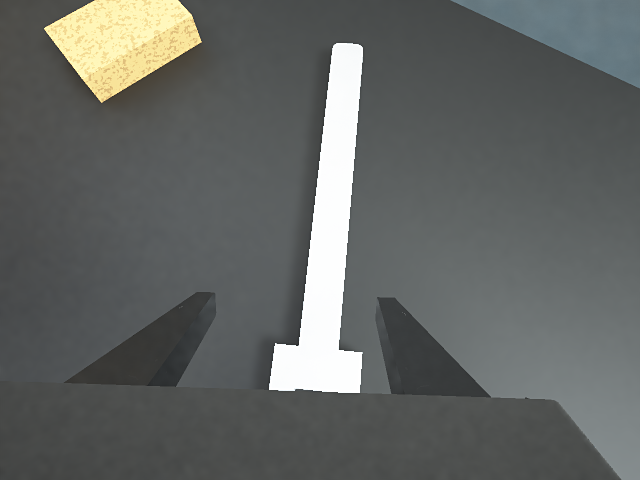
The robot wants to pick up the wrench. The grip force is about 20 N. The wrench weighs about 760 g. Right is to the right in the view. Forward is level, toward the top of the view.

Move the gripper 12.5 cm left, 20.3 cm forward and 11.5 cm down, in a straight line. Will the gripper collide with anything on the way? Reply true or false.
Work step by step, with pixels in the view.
Path of the gripper's tip: (295, 305) to (148, 66)
Height above the table: 11.9 cm to 0.4 cm
After 23.6 cm, a finger hits the sponge at (109, 71).
Answer: true

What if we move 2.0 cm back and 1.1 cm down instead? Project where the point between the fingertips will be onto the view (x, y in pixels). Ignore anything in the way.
(296, 368)

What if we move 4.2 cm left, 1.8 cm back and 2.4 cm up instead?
(131, 356)
